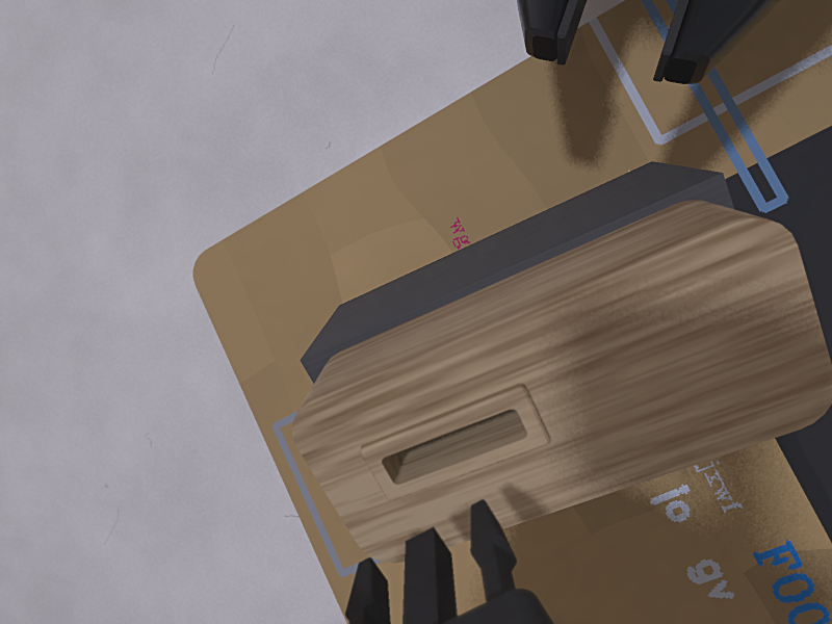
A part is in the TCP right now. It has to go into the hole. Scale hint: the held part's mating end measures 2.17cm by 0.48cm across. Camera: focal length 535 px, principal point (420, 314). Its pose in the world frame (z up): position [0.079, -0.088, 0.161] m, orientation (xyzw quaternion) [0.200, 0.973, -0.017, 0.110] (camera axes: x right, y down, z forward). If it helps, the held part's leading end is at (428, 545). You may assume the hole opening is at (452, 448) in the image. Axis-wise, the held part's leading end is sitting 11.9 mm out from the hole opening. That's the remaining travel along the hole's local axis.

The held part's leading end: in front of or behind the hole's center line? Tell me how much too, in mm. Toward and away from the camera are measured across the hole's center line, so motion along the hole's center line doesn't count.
8 mm behind
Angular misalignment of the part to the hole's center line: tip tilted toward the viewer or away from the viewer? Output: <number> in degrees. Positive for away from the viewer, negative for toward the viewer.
5.1
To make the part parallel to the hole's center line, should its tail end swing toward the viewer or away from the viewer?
Away
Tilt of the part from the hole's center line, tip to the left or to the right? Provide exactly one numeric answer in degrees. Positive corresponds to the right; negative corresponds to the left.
-4.4
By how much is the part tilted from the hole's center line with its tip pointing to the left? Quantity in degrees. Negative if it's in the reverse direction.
4.4
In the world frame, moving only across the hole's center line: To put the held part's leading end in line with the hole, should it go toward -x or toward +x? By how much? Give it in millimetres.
6 mm -x
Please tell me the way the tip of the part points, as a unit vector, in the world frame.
[0.11, -0.30, -0.95]
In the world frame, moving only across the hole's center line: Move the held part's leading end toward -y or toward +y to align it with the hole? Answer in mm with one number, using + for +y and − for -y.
-5
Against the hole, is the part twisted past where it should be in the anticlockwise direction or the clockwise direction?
anticlockwise
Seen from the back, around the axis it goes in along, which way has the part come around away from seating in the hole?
Counterclockwise
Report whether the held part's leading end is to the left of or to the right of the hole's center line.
Left
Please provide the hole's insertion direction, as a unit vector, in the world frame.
[0.00, -0.34, -0.94]
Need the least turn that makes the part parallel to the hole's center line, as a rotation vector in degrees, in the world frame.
[-2, 6, -2]
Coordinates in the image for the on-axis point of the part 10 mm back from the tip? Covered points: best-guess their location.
(430, 602)
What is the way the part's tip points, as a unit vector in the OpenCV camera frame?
[0.00, -0.24, 0.97]
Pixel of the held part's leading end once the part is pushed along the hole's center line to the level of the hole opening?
(433, 489)
